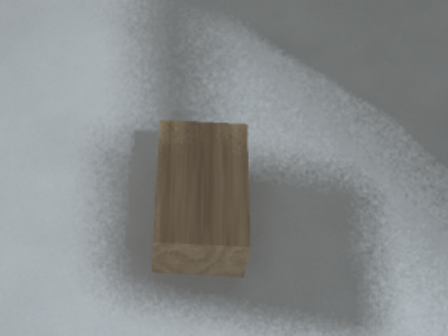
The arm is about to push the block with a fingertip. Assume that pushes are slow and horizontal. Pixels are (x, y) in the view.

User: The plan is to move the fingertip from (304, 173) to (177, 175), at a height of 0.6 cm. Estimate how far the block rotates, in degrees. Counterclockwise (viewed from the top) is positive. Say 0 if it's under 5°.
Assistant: 59
